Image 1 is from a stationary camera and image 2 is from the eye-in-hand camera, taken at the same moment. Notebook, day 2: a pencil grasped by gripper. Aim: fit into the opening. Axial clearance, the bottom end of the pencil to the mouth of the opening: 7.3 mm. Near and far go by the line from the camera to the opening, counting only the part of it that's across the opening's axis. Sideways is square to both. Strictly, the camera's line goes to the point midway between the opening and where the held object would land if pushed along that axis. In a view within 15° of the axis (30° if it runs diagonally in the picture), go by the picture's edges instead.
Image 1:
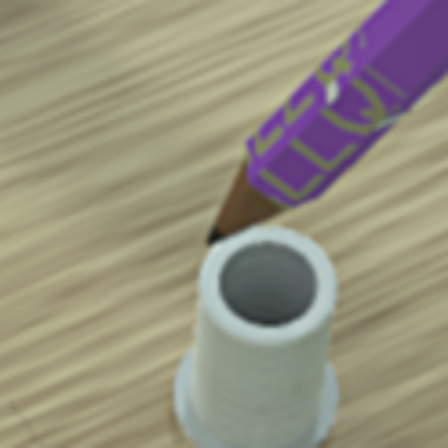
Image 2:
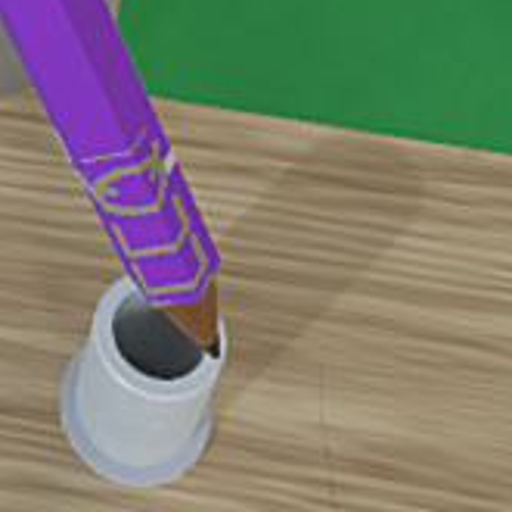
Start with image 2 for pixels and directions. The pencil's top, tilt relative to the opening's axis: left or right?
left

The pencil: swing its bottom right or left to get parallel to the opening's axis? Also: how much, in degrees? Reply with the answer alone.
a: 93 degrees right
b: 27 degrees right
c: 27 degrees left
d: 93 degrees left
c

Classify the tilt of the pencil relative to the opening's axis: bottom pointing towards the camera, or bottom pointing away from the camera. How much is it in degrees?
towards, 3 degrees

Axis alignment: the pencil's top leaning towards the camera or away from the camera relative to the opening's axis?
away
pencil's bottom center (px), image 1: (209, 242)
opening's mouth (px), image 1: (268, 284)
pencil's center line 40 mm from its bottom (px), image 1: (387, 66)
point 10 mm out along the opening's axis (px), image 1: (273, 240)
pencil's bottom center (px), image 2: (215, 354)
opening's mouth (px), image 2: (160, 331)
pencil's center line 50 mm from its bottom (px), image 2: (82, 73)
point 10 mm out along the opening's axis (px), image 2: (170, 300)
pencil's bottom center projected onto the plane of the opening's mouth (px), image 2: (206, 376)
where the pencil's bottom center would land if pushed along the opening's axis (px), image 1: (206, 274)

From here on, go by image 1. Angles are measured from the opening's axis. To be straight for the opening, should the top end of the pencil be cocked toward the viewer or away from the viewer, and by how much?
Toward the viewer, 5°
